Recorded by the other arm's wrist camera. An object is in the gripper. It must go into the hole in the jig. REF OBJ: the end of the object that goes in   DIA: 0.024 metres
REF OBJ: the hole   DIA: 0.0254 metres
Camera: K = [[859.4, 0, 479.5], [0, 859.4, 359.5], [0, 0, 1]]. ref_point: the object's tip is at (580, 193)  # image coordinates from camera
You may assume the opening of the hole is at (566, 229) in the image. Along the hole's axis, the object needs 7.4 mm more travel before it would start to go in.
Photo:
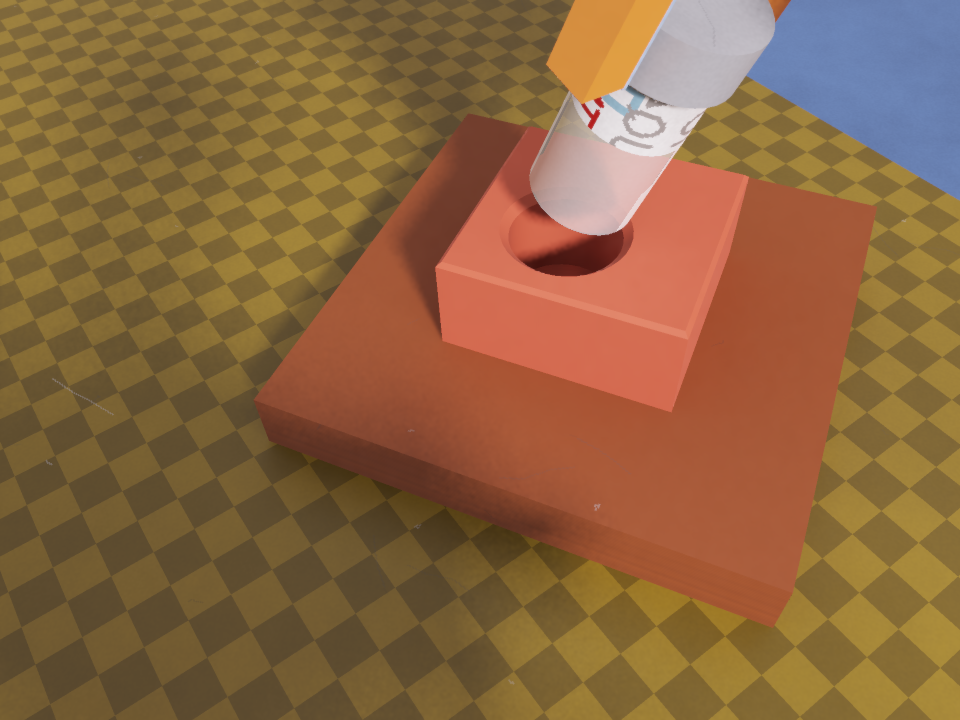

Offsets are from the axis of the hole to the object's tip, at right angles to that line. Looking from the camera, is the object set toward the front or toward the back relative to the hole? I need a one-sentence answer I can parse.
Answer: It is set toward the back.
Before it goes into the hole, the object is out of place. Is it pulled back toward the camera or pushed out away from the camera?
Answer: Pushed out
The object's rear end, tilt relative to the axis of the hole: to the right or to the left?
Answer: Right
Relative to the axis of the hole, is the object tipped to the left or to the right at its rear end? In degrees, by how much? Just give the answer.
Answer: 19.2 degrees right
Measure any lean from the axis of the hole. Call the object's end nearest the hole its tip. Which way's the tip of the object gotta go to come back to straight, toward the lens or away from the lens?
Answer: Toward
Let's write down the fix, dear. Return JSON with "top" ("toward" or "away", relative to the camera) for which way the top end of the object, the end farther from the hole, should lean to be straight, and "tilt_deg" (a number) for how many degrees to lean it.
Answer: {"top": "away", "tilt_deg": 7.4}
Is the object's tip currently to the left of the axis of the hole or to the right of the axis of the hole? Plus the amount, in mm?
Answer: 2.6 mm right
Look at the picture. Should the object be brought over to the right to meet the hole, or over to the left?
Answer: left
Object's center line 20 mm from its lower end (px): (619, 127)
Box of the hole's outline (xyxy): [508, 192, 624, 269]
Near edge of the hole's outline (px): (563, 269)
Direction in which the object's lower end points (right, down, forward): [-0.28, 0.49, 0.83]
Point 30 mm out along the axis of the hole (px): (573, 111)
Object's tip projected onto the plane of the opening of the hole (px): (578, 219)
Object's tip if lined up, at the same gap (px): (567, 203)
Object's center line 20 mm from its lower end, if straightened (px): (586, 113)
